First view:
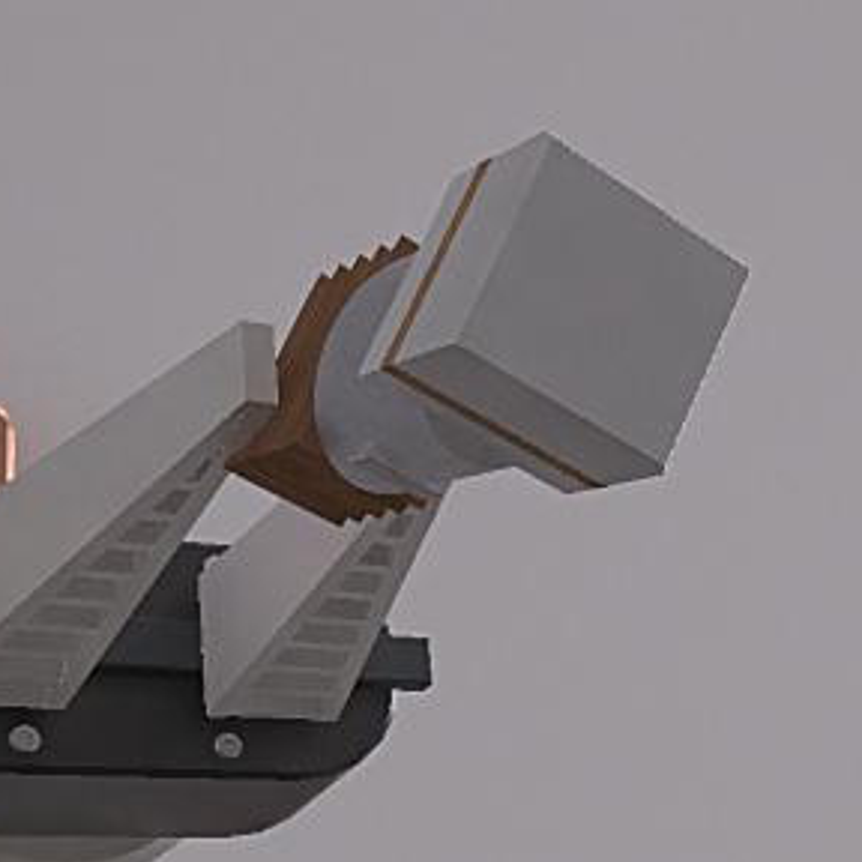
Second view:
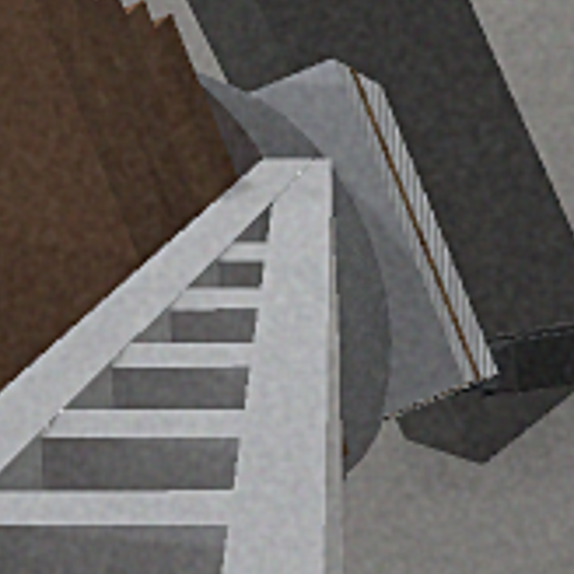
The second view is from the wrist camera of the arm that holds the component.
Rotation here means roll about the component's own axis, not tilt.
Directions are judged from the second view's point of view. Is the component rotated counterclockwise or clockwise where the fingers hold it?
counterclockwise

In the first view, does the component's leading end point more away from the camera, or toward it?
toward
